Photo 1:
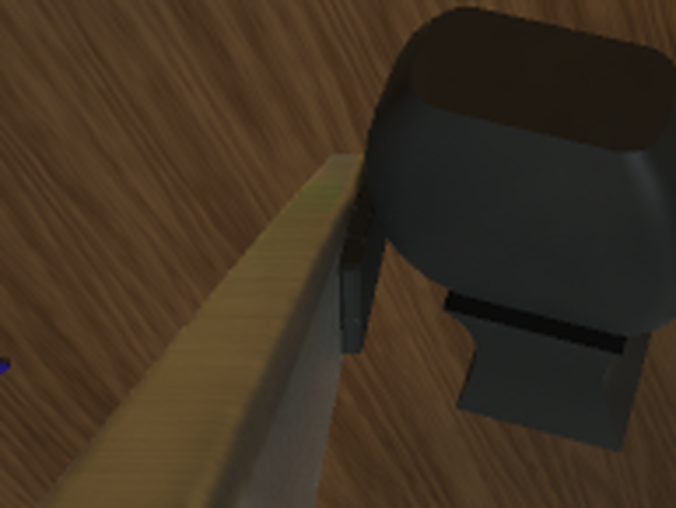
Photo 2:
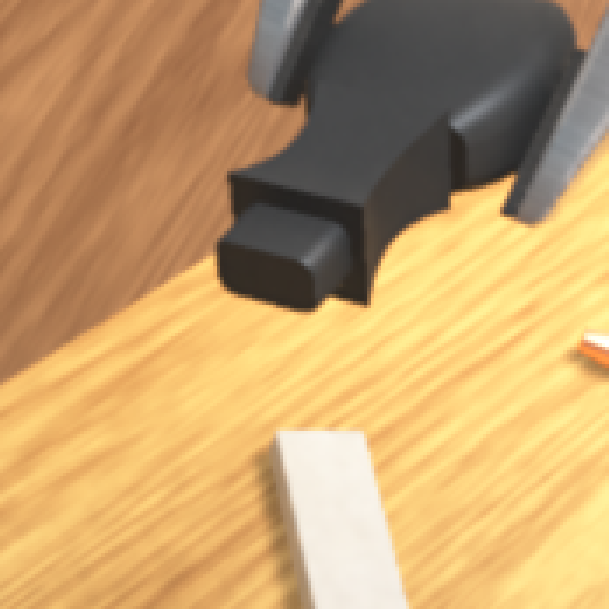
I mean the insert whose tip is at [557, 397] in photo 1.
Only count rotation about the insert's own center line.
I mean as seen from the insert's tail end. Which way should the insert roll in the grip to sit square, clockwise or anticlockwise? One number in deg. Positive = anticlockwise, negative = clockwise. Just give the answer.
15.0
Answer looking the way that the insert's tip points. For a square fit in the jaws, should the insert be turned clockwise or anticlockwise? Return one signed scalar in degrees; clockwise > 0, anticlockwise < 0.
-15.0
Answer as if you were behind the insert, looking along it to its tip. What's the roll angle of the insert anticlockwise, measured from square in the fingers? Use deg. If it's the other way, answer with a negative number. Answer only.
-15.0
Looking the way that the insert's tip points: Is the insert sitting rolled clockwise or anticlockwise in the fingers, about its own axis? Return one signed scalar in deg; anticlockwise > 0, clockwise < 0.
-15.0
